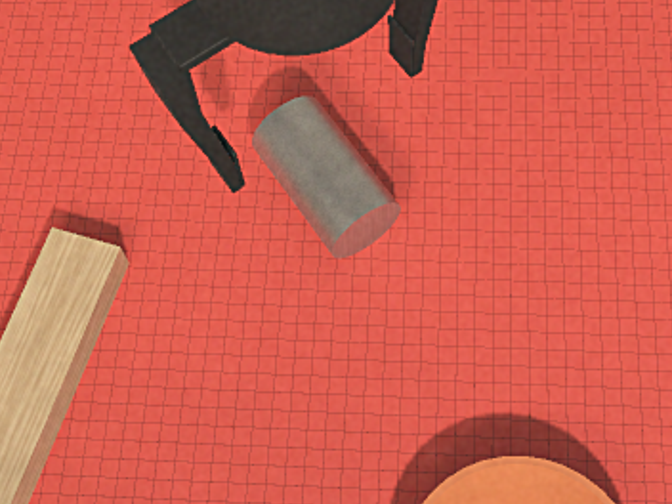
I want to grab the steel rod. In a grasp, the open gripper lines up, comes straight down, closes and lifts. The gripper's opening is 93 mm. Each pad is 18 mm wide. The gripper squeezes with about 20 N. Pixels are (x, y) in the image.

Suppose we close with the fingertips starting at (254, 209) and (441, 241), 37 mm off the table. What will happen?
It slips out of the fingers as they lift.
